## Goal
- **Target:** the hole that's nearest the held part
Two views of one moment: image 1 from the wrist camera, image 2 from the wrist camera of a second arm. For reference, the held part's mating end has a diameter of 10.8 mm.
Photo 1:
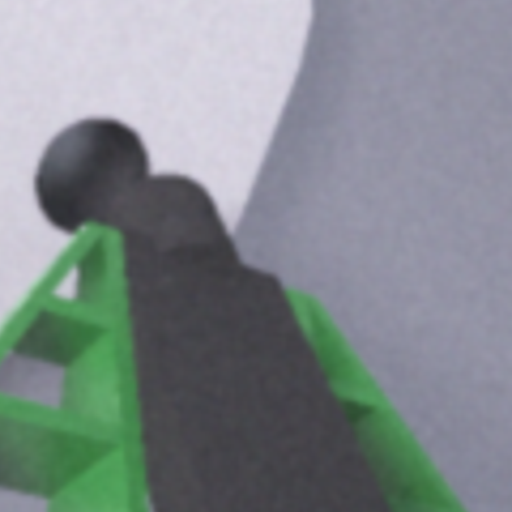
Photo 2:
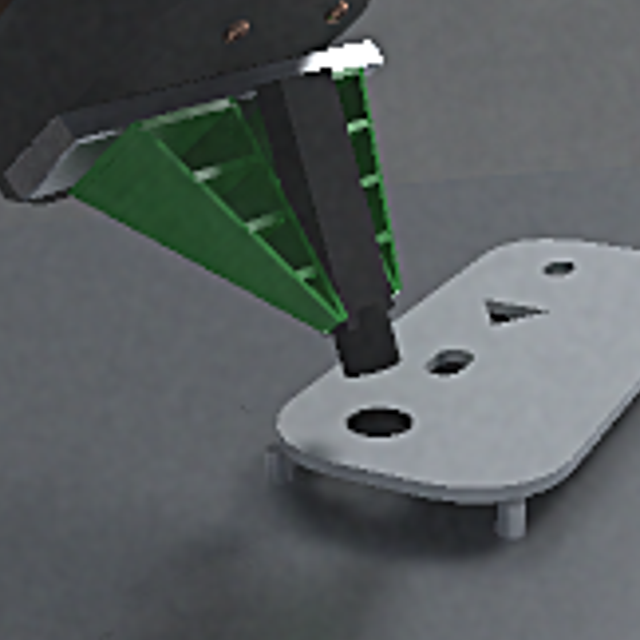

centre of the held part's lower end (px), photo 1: (159, 218)
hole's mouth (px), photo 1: (93, 177)
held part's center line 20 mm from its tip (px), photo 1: (212, 350)
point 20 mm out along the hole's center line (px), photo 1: (178, 238)
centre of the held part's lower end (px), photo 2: (372, 368)
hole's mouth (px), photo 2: (379, 422)
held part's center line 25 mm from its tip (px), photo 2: (336, 235)
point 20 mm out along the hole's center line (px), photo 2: (378, 321)
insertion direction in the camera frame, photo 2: [0.00, 0.86, 0.51]
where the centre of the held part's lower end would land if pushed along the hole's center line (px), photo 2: (373, 426)
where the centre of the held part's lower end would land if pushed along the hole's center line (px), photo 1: (111, 184)
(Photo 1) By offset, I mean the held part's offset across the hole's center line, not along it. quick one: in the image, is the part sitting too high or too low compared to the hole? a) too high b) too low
b
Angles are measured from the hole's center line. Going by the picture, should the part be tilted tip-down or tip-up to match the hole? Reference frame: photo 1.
tip-down
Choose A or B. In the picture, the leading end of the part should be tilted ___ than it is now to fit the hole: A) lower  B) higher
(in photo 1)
A
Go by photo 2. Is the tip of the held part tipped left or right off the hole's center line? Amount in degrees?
right, 14.5°
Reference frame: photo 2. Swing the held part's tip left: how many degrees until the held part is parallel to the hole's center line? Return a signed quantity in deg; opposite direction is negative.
14.5
